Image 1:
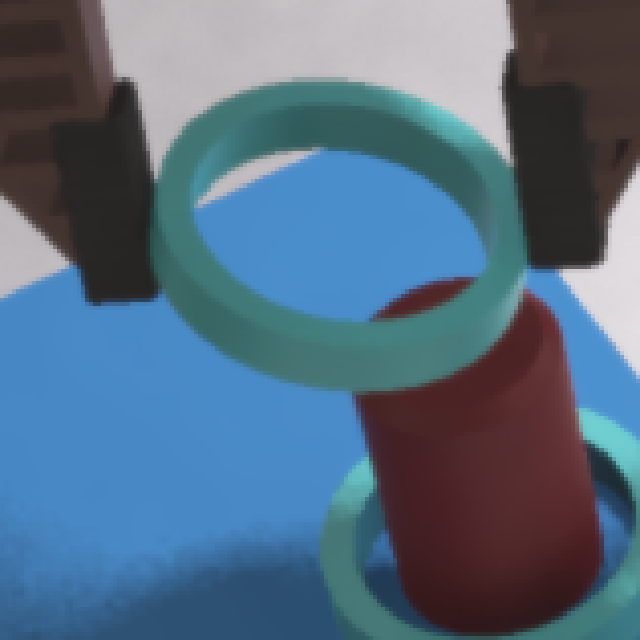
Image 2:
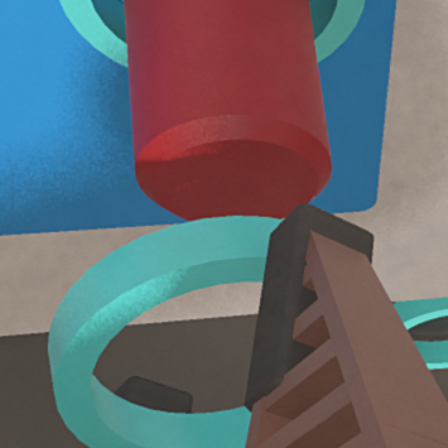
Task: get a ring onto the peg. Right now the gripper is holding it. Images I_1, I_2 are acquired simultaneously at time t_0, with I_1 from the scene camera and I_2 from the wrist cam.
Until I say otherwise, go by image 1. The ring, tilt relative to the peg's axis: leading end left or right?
Left
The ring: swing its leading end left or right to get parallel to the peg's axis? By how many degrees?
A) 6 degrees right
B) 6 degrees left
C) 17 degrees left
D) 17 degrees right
D
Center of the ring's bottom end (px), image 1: (337,256)
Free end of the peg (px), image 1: (452,343)
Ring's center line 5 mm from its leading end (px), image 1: (343,223)
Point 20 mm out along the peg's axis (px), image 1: (423,213)
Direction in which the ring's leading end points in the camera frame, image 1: [-0.18, 0.70, 0.70]
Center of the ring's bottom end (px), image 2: (221,333)
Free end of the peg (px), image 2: (237,186)
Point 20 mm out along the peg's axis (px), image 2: (252,330)
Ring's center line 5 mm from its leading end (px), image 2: (228,363)
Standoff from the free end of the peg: 15.7 mm
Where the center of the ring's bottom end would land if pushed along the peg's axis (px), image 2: (211,226)
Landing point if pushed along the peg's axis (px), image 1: (362,356)
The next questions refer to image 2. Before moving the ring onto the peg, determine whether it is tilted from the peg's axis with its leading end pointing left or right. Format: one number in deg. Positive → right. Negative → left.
-7
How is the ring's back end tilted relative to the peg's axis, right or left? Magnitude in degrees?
Right, 7 degrees
